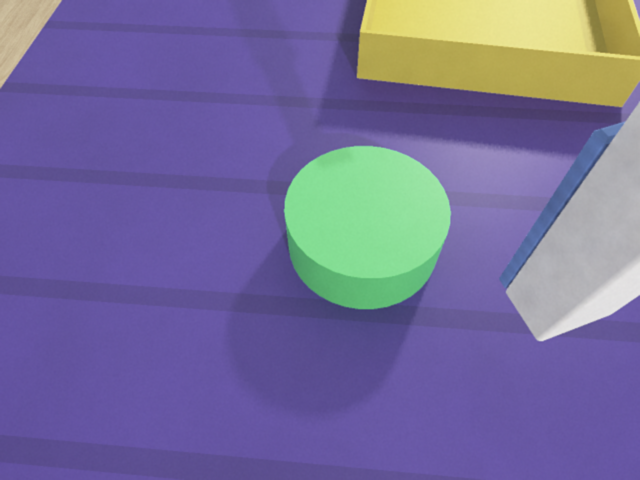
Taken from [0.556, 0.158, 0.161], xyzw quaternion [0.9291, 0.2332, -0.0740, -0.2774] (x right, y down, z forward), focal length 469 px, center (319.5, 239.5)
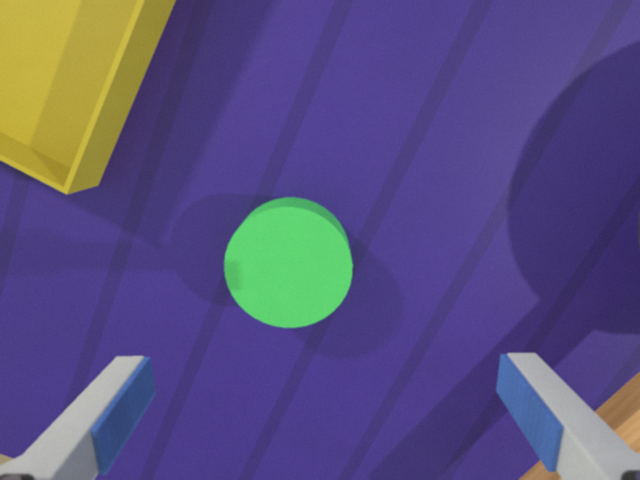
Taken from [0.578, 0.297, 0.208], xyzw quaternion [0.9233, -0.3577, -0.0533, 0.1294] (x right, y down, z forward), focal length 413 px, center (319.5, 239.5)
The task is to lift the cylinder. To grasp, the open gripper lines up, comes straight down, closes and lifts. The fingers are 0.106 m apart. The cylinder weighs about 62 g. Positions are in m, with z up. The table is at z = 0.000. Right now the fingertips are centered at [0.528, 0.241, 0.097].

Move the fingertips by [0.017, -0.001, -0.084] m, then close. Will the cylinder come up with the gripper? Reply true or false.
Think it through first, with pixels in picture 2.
Open fingertips: [244, 256] and [458, 254]
Their height above the table: 0.013 m
Way in: a finger hits the cylinder at [240, 276].
Answer: false

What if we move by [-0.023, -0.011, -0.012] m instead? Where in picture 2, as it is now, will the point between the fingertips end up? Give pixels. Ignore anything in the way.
[296, 411]

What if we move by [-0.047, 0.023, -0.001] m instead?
[168, 409]
